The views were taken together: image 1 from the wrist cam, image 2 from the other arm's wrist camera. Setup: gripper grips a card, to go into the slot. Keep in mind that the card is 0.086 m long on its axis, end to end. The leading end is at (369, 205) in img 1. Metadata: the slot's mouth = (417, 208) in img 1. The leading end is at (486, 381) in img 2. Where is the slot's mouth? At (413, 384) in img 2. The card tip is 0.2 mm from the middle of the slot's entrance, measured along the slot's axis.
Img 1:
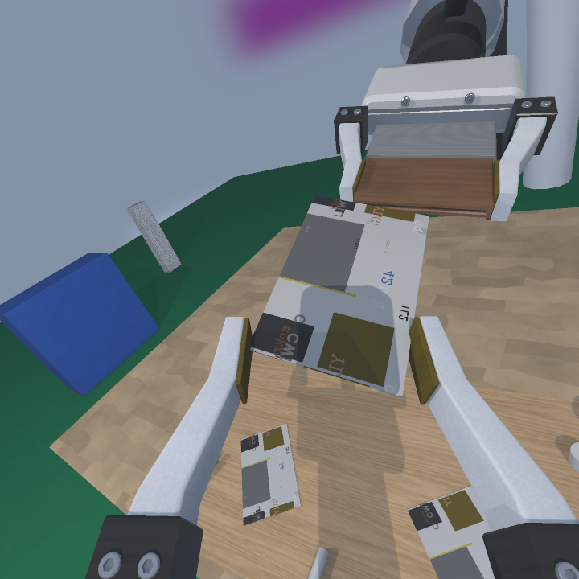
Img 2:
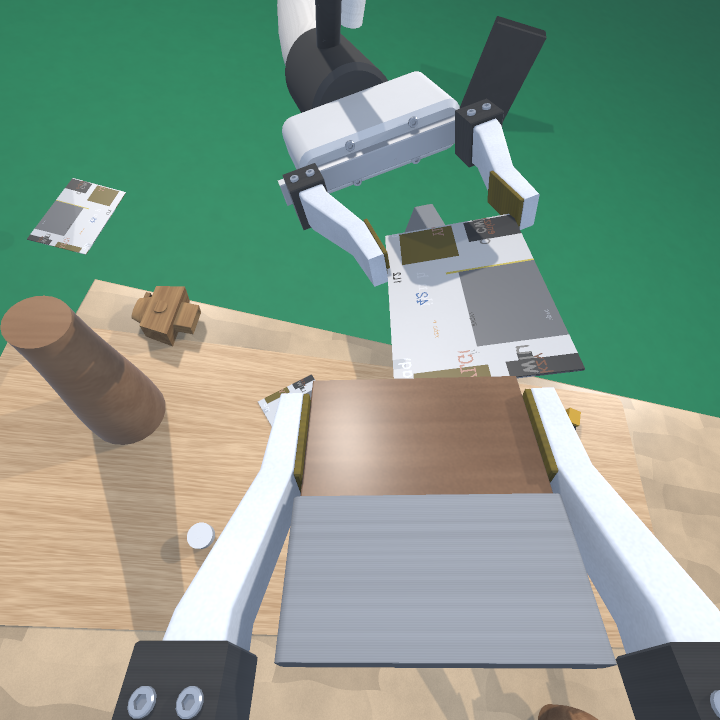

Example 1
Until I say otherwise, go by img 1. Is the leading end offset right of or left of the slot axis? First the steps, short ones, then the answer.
Leading end at (369, 205), slot at (417, 208)
Gap along the axis ≈ 0.2 mm
Pushed straight in, it lands at (370, 205)
Its miss has a component of 47.2 px left
Scale that way ≈ 2.22 px/mm
Offset = 47.2 / 2.22 = 21.3 mm
So: left
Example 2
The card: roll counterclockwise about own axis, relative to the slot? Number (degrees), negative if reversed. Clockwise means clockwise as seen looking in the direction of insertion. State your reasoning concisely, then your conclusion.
Across its leading end, its midline runs from (318, 196) to (425, 215)
Matched to the slot, that would run from (318, 202) to (427, 208)
So it's rolled about 9° clockwise
So: -9
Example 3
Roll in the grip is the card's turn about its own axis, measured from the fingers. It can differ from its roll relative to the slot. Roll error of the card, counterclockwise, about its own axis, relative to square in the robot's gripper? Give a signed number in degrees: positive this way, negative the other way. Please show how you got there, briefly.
Across its leading end, its midline runs from (318, 196) to (425, 215)
Square in the fingers, that would run from (318, 195) to (425, 216)
So it's rolled about 1° counterclockwise
So: +1
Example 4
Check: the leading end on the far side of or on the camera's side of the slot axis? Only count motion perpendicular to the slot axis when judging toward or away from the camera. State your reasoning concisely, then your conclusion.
Img 1: leading end at (369, 205), slot at (417, 208)
Img 2: leading end at (486, 381), slot at (413, 384)
Let g be the gap along the axis, d the offset away from img 1's camera, and s the offset to the right in img 1
s ≈ -21.2 mm
In img 1 it looks 0.4 mm out along the axis: 0.64 g + 0.76 d + 0.08 s = 0.4
In img 2 it looks -1.1 mm out along the axis: 0.79 g - 0.61 d - 0.01 s = -1.1
Solving: g = 0.3 mm, d = 2.5 mm
So: far side
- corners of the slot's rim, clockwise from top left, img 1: (359, 204), (483, 211), (482, 213), (359, 206)
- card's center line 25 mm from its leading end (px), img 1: (358, 243)
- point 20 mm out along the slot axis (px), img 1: (412, 239)
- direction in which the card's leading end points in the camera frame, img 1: [0.32, -0.79, 0.53]
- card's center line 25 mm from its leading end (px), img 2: (471, 322)
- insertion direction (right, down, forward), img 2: [-0.01, 0.75, -0.66]
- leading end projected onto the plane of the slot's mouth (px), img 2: (486, 381)
